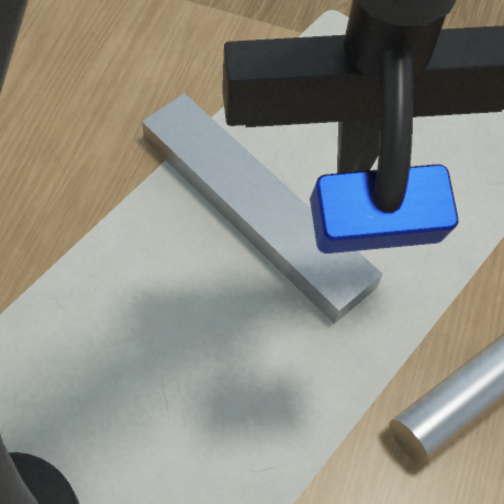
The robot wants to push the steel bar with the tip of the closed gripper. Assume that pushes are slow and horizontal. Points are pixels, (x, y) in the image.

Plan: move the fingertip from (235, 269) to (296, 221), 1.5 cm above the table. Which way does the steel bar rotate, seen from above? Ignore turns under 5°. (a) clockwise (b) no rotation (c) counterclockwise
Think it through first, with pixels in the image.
In the image, it goes mostly right.
The center of mass is at (254, 201).
The push's line passes below the center of mass.
Pushing right, below the center of mass, turns it counterclockwise.
Answer: c
